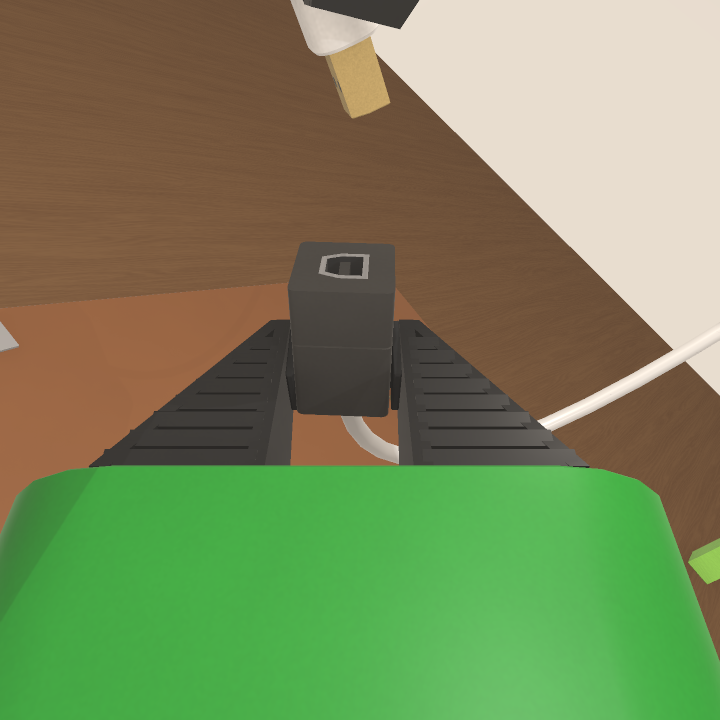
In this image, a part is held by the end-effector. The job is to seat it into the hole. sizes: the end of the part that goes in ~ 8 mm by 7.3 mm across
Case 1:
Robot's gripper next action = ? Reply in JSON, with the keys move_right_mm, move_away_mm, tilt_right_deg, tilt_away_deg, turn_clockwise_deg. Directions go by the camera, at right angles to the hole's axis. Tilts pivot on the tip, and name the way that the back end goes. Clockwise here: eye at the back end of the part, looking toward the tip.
{"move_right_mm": -4.1, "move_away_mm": -5.8, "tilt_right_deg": 20, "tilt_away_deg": 8, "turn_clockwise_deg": 18}
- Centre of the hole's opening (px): (344, 265)
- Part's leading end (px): (366, 106)
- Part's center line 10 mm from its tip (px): (347, 50)
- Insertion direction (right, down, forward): [-0.01, 0.79, 0.61]
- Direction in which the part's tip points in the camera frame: [0.33, 0.66, 0.67]
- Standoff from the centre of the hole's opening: 29.8 mm
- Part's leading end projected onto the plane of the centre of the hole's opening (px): (363, 253)
